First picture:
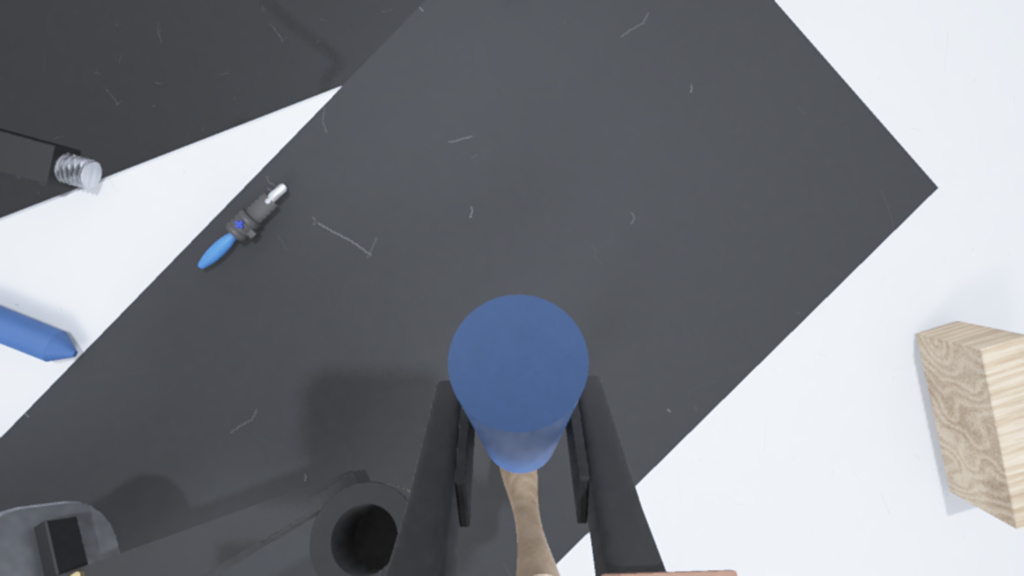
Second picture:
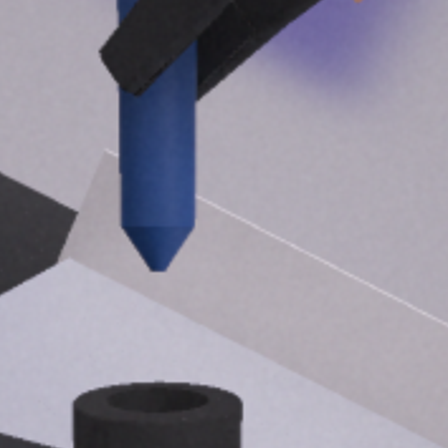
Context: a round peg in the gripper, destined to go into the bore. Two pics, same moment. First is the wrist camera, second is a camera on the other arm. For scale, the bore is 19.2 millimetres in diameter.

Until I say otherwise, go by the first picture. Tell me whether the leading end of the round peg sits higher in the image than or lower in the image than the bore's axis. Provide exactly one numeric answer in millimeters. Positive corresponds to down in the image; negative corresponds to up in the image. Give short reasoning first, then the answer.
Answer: Tip at [520, 440], bore at [364, 539]
Gap along the axis ≈ 20.4 mm
Pushed straight in, it lands at [520, 448]
Its miss has a component of 90.8 px up in the image
Scale that way ≈ 3.63 px/mm
Offset = 90.8 / 3.63 = 25.0 mm
Final answer: -25.0

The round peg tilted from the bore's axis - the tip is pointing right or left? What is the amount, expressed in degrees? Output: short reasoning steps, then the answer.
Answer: Tip at [520, 440]
50 mm back along its center line: [519, 409]
If it were straight, that would be at [519, 408]
The difference has a component of 0.2 px right
At about 5.27 px/mm, that's 0.2 / 5.27 = 0.0 mm
Its rear end leans asin(0.0 / 50) = 0° that way
Final answer: 0°

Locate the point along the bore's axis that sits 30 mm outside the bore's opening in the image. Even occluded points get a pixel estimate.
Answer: [333, 543]

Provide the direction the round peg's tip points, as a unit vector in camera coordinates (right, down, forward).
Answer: [0.02, 0.36, 0.93]

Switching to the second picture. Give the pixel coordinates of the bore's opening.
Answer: [157, 399]

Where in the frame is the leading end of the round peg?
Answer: [158, 271]

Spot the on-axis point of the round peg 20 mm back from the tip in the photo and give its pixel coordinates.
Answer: [157, 188]

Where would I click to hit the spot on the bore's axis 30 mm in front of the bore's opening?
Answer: [156, 235]

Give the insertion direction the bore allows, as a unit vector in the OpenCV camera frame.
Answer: [0.00, 0.97, 0.22]

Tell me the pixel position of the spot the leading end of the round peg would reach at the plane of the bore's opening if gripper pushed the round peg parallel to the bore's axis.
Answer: [158, 351]

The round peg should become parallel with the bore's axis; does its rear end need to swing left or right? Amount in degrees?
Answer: 0°
